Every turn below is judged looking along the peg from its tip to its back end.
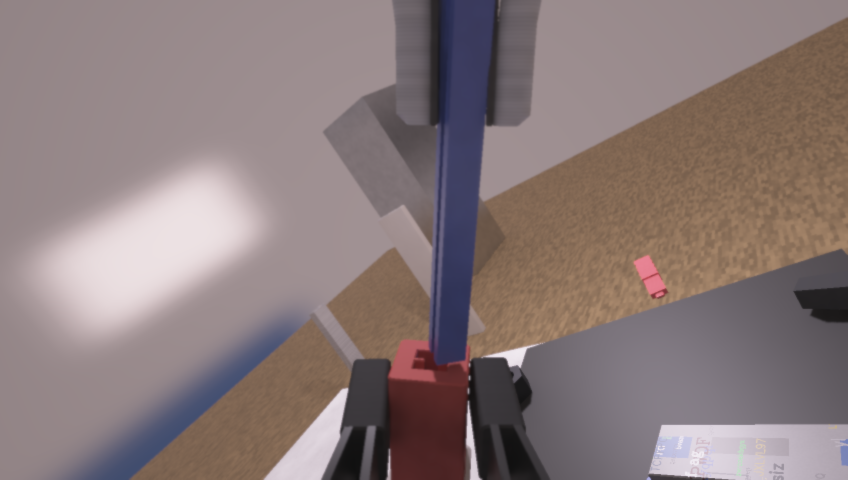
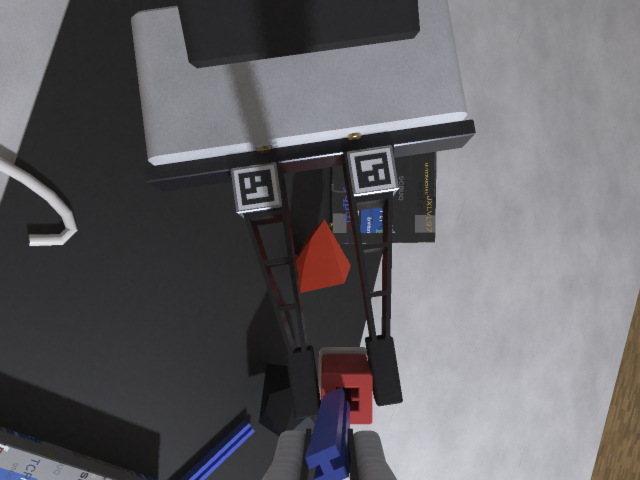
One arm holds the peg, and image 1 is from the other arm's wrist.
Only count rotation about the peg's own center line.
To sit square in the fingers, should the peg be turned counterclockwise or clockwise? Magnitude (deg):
counterclockwise, 23 degrees
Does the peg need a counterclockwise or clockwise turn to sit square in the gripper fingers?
counterclockwise
